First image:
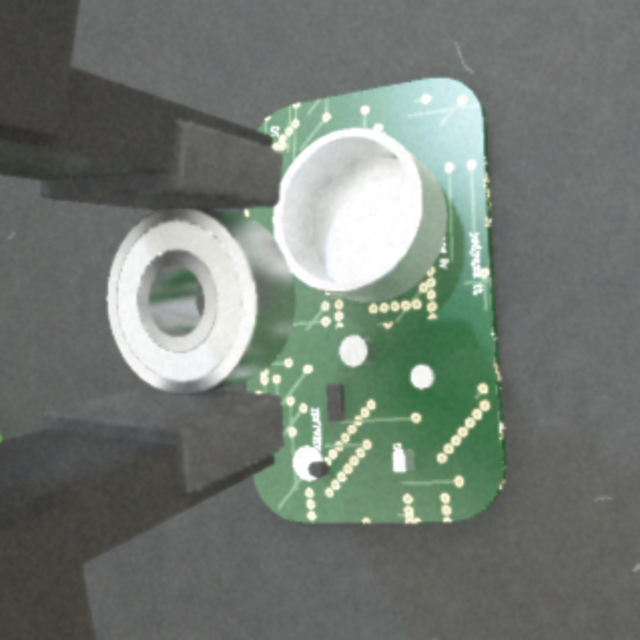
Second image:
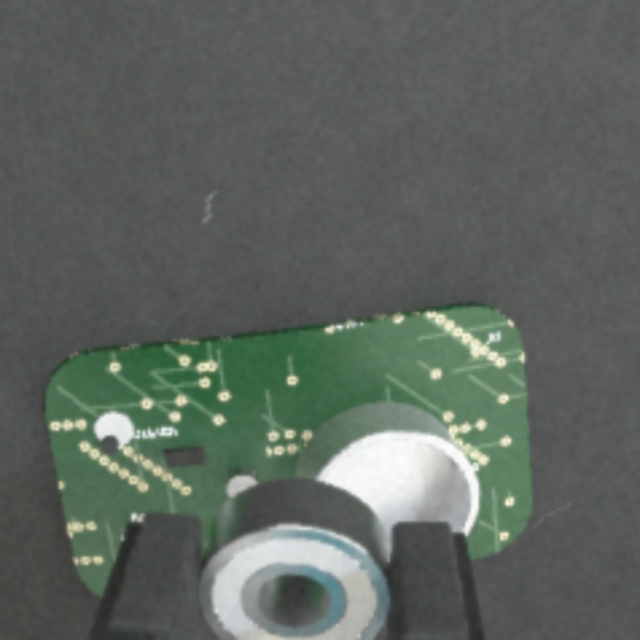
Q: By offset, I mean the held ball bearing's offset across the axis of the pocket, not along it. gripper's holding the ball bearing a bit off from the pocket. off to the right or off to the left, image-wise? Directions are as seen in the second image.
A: to the left
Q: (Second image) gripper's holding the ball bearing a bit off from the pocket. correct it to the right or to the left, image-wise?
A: to the right
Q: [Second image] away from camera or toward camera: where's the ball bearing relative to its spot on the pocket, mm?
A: toward camera, 14 mm
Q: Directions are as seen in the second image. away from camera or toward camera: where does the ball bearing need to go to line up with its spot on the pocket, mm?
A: away from camera, 14 mm
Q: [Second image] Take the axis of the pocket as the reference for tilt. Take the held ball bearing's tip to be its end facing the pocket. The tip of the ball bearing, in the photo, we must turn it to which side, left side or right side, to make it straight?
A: left
